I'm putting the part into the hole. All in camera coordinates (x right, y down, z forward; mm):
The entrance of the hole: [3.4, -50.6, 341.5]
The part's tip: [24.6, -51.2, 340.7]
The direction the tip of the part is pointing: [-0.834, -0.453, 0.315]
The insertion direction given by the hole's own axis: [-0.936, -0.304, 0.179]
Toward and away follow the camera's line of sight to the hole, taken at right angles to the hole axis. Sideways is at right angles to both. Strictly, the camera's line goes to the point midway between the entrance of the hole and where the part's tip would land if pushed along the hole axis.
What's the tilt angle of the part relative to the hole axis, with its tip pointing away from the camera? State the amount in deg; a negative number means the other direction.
10
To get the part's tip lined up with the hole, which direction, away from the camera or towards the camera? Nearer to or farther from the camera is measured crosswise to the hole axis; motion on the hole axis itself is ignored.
towards
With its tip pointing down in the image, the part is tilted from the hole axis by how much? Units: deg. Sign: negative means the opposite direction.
-9
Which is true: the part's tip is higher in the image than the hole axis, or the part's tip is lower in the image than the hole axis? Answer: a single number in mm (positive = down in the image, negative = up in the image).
-6.6
